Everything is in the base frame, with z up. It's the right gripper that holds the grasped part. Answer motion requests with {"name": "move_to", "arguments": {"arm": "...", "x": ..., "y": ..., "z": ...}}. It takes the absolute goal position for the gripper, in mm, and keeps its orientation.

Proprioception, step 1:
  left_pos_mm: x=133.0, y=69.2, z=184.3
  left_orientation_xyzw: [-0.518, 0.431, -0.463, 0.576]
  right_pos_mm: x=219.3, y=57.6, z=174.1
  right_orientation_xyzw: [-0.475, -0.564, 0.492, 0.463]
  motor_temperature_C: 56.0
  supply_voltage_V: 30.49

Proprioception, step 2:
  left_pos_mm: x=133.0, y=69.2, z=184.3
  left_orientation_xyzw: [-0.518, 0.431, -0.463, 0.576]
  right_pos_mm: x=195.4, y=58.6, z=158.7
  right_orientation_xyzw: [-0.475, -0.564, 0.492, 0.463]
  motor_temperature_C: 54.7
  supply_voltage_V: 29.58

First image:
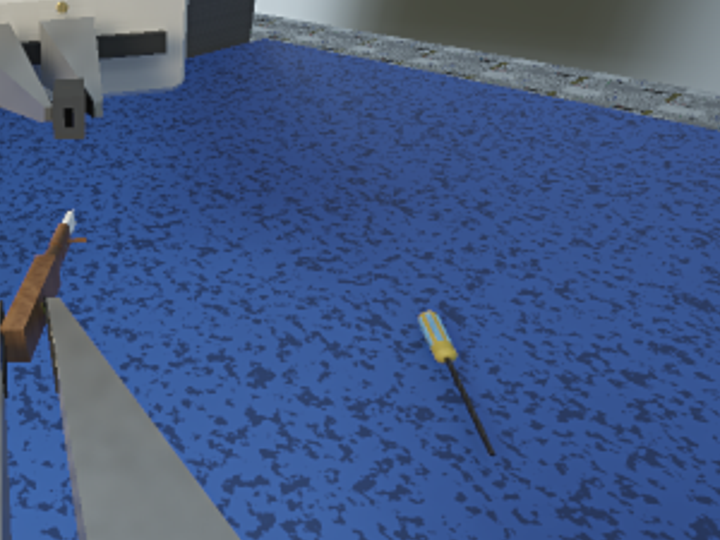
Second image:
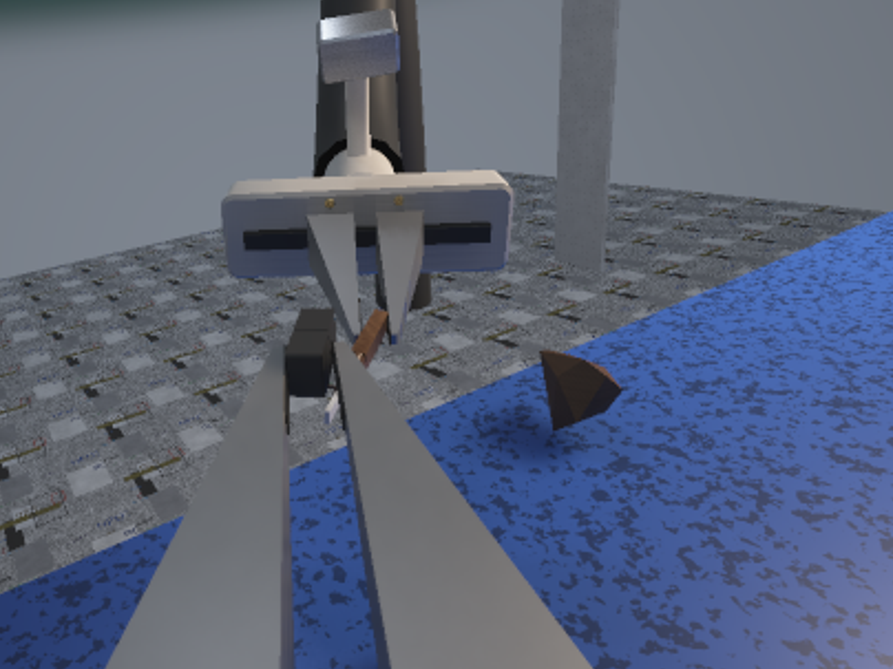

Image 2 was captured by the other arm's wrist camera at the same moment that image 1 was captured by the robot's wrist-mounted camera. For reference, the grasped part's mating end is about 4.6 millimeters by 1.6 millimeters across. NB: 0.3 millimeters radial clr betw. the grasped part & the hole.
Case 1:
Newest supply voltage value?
29.58 V

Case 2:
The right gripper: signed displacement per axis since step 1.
x=-23.9, y=1.0, z=-15.4

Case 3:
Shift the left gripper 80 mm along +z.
{"name": "move_to", "arguments": {"arm": "left", "x": 133.0, "y": 69.2, "z": 264.3}}
